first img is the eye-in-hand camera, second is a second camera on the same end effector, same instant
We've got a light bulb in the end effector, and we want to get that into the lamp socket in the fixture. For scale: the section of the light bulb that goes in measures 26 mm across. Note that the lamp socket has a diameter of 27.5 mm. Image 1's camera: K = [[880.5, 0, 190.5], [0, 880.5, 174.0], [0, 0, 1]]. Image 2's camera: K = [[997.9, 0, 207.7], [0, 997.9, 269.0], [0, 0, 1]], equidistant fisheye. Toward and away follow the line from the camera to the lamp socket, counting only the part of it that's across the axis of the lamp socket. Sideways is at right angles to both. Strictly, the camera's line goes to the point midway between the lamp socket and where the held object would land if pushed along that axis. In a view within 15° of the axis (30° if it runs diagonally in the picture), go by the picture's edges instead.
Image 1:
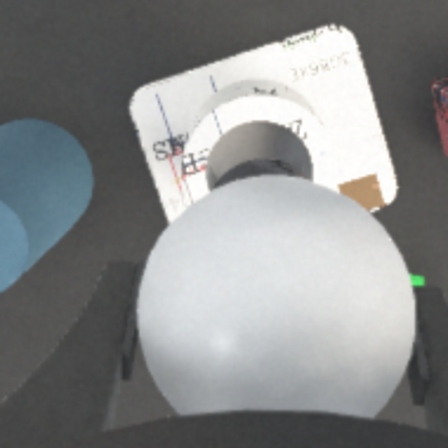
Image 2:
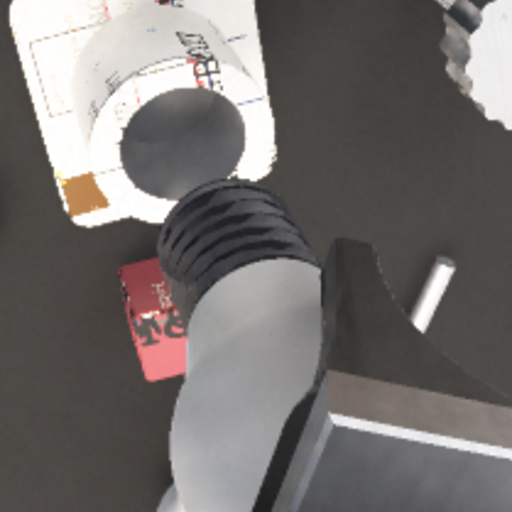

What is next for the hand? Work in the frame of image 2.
It's lined up and straight, so push it straight in.

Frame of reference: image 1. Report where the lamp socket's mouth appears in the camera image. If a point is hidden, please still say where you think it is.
[259, 173]

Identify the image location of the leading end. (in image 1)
[263, 214]

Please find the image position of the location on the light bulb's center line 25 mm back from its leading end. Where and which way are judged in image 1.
[267, 252]

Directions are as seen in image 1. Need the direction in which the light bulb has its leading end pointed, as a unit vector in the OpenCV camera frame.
[0.05, -0.24, 0.97]

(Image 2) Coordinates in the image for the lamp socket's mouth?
[183, 145]

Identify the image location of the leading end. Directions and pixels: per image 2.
[223, 234]

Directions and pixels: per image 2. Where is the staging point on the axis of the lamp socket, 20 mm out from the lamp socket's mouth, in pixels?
[207, 195]

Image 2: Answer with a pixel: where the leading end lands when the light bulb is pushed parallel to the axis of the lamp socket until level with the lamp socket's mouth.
[181, 145]

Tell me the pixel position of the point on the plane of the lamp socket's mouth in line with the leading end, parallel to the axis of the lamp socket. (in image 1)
[259, 175]

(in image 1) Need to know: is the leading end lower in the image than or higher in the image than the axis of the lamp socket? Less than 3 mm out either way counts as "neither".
neither
